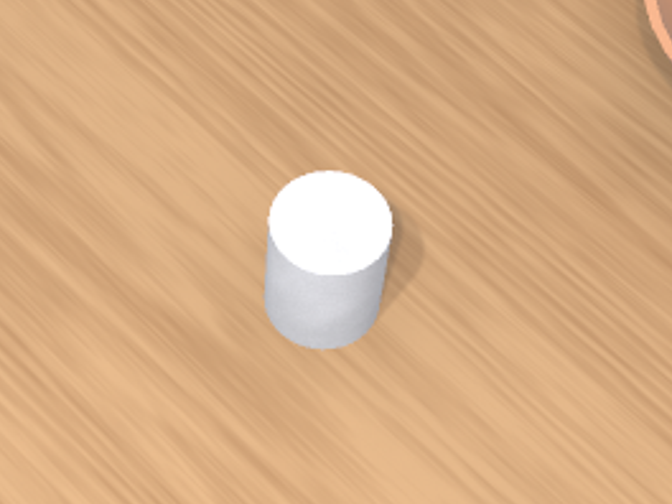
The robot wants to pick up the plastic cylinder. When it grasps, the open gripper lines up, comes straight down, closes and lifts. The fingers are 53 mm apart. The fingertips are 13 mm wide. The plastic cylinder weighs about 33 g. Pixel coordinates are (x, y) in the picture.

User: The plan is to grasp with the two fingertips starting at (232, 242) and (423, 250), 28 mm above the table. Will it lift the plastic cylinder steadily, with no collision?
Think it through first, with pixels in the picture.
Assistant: Way in: clear.
The fingers overlap it by 13 mm from their tips.
Width at the pads: 33 mm
Once gripped, the pads press on it head-on.
Weight: about 33 g
Center of mass: (326, 261), 0 mm horizontally from the middle of where it's gripped
The pads can hold that.
Answer: Yes.
